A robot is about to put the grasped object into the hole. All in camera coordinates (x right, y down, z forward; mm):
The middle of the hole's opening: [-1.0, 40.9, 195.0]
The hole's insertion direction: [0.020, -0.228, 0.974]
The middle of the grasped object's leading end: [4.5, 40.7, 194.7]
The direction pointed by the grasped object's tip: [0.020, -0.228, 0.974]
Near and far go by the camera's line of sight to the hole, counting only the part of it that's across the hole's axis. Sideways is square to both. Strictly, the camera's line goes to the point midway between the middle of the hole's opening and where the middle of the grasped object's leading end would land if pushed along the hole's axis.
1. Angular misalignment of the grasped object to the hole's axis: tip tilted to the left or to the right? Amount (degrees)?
0 deg
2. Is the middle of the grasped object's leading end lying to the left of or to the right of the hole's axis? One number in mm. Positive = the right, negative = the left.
5.5
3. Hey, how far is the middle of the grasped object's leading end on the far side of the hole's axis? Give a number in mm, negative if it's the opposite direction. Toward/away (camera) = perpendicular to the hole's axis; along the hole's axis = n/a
-0.5
